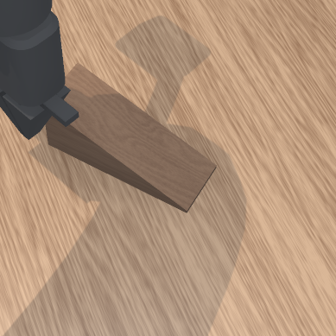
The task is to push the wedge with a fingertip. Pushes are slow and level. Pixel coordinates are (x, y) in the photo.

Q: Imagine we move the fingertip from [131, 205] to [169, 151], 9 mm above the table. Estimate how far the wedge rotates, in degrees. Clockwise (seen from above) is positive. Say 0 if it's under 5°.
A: -34
